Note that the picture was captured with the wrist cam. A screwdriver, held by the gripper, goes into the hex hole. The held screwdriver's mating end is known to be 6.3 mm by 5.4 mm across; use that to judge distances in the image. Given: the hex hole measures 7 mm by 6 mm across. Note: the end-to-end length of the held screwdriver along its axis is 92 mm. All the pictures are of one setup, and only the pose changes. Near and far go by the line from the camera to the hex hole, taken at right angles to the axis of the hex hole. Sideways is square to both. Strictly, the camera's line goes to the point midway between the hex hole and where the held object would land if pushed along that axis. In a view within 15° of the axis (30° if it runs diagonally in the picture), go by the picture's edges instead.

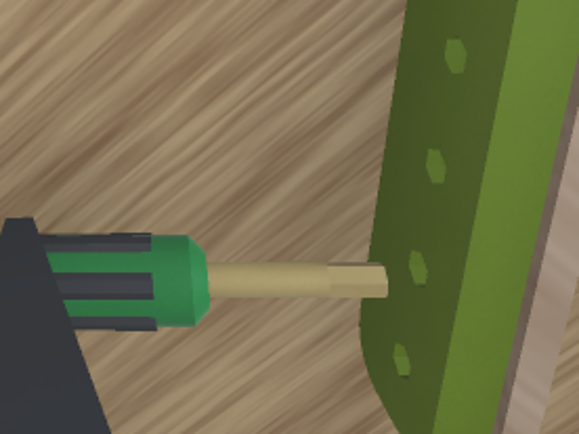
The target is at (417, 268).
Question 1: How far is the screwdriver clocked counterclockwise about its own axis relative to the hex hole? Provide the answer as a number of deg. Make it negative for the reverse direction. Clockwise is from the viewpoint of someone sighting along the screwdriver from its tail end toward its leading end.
-5
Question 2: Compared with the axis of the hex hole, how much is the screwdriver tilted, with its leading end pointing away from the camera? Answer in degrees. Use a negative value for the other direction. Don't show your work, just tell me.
-11
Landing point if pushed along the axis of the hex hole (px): (423, 278)

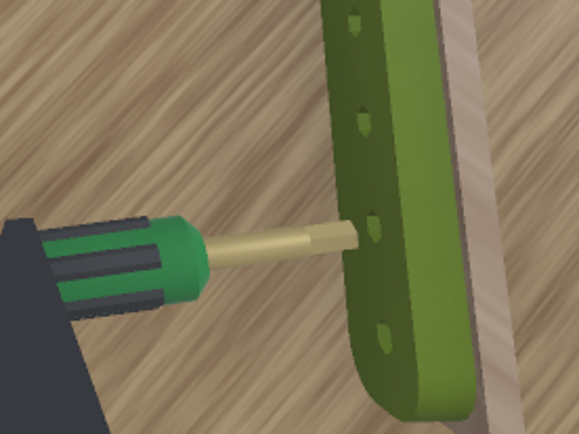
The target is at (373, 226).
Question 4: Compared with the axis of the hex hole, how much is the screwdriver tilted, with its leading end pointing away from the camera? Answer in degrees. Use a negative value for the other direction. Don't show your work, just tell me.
+1
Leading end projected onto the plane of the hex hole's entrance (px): (381, 233)

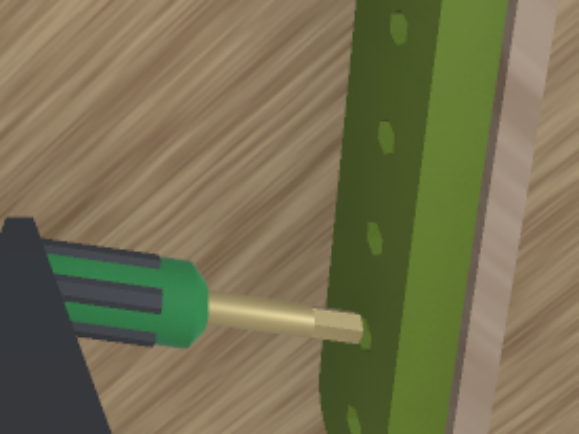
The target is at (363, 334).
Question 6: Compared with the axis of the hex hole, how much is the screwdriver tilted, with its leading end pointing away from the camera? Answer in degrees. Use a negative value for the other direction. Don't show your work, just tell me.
+4
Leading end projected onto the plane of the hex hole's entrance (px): (364, 327)

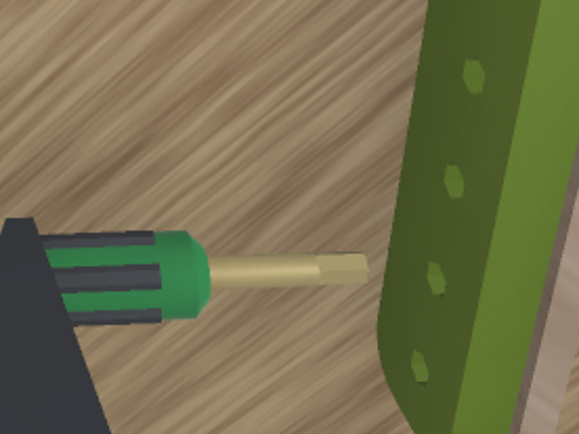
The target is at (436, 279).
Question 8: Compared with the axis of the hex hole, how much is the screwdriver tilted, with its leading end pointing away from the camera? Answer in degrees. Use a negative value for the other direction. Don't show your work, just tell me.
-1
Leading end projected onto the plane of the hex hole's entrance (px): (424, 265)

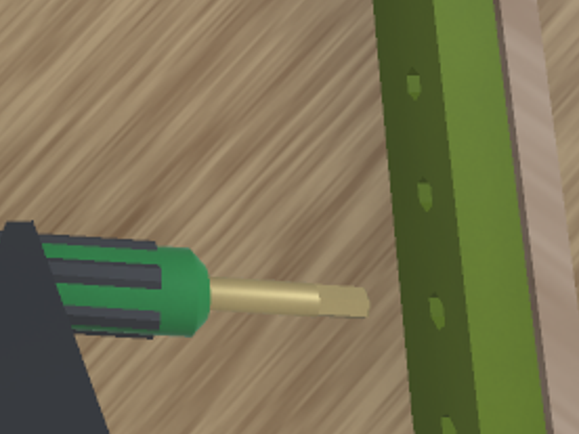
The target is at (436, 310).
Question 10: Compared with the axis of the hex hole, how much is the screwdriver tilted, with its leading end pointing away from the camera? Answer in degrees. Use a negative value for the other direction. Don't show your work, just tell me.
+6
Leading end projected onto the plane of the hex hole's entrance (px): (427, 304)

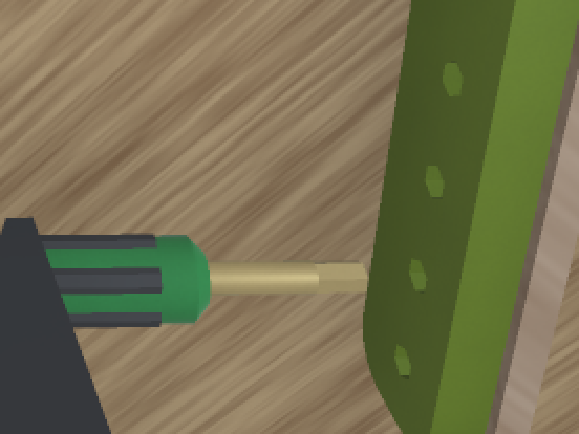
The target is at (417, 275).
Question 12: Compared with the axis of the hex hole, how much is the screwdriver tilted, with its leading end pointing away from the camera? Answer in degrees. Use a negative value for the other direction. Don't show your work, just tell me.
0
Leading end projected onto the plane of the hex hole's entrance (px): (417, 275)

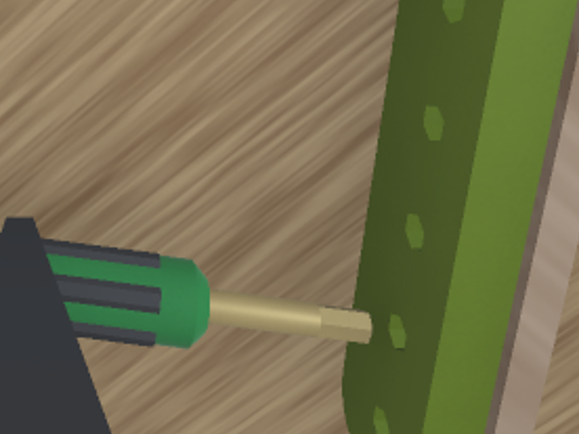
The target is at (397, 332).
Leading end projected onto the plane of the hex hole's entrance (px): (382, 327)

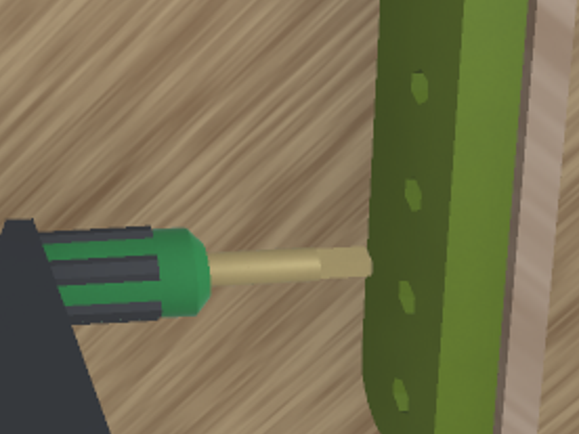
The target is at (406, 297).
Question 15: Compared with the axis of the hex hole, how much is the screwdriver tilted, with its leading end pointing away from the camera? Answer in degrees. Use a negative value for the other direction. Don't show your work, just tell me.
-2
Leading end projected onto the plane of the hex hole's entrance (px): (408, 260)
